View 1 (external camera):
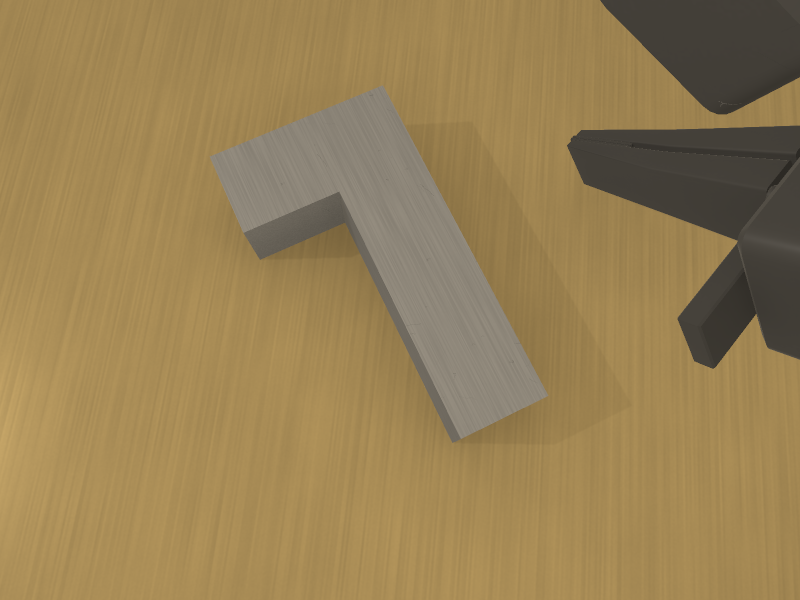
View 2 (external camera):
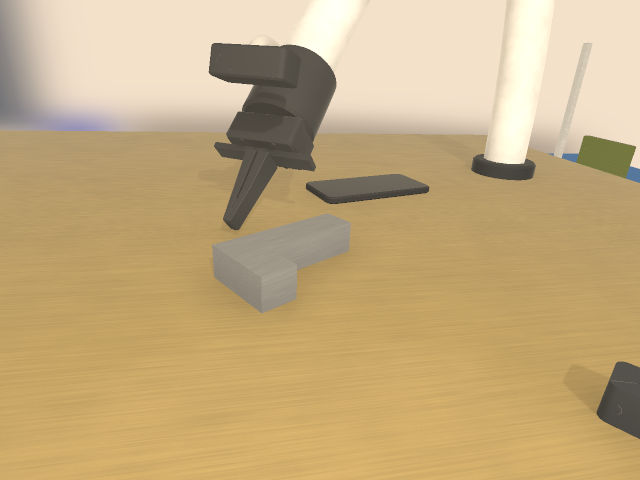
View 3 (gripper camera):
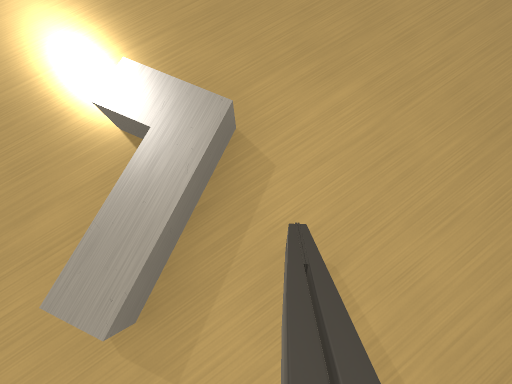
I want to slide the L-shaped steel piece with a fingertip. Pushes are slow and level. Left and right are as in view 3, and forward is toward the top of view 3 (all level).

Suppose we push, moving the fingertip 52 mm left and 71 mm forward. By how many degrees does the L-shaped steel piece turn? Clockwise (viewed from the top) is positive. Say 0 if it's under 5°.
-21

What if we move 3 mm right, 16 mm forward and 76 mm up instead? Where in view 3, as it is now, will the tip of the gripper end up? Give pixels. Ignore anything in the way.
(375, 117)
